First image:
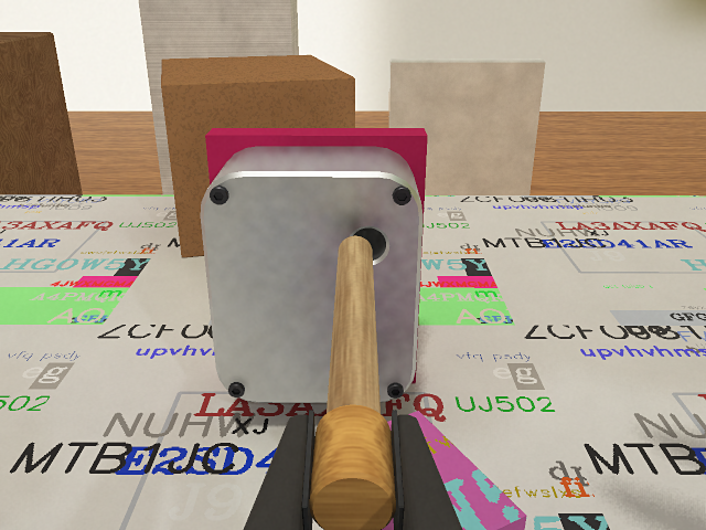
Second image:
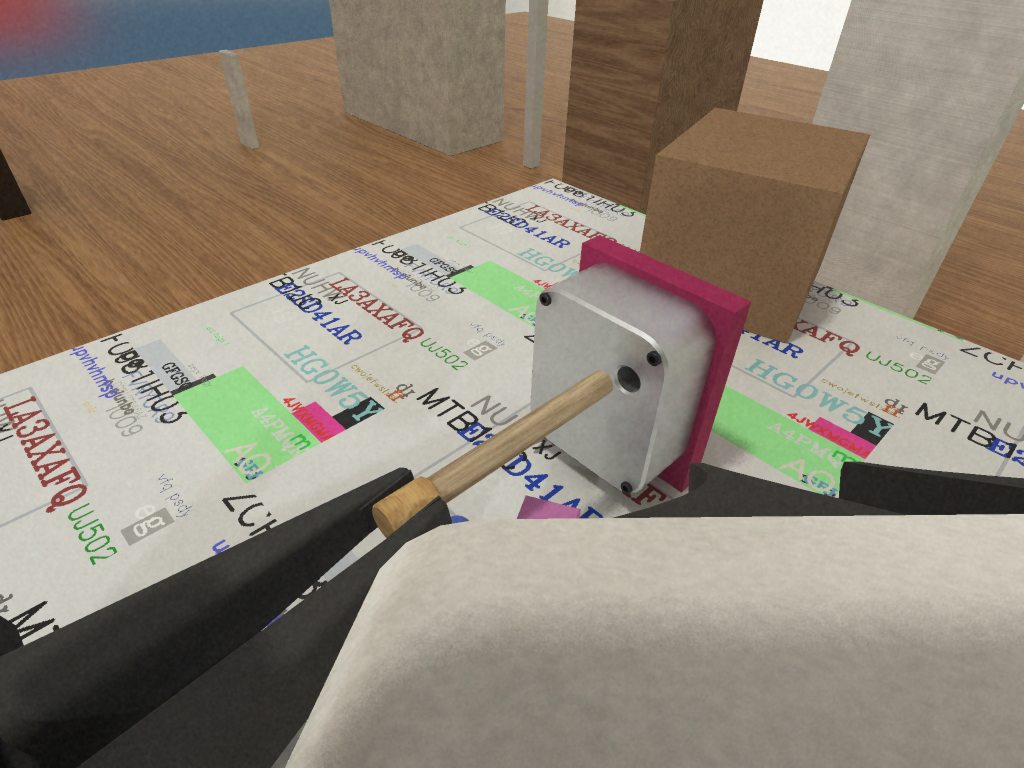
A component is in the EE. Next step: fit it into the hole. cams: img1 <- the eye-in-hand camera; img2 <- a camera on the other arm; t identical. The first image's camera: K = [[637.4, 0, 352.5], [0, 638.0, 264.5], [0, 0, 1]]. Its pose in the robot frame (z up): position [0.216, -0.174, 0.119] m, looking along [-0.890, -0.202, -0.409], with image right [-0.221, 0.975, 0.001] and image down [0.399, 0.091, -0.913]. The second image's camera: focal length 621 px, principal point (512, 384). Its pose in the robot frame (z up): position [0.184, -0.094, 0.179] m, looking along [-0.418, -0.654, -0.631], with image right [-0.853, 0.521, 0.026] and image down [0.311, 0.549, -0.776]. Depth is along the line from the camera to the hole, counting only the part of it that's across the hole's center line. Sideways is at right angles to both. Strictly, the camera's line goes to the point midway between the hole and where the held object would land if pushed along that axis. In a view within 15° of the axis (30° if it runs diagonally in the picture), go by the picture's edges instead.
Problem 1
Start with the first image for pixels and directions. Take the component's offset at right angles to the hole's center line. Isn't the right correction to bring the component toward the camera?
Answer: No

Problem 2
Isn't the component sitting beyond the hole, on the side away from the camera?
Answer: No

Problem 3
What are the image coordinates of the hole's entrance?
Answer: (368, 246)

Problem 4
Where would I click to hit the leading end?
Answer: (355, 251)

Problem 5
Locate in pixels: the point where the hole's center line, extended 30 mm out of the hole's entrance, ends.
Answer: (370, 301)

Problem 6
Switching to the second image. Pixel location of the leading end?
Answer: (602, 382)

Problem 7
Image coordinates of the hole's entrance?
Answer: (627, 380)

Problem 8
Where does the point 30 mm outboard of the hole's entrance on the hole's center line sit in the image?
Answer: (561, 424)

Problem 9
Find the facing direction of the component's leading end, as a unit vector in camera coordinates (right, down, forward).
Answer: [0.72, -0.42, 0.55]

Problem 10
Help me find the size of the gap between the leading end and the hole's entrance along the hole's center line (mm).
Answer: 8.2 mm

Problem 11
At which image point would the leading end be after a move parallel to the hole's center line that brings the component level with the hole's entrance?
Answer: (619, 371)

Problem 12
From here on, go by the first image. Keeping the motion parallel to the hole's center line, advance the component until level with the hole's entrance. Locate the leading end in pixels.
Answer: (355, 238)

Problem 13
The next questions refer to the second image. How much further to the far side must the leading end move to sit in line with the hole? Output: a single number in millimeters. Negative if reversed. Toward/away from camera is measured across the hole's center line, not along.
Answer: -0.3

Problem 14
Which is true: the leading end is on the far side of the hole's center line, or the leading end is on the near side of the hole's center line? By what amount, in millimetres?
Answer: Far side, 0.3 mm
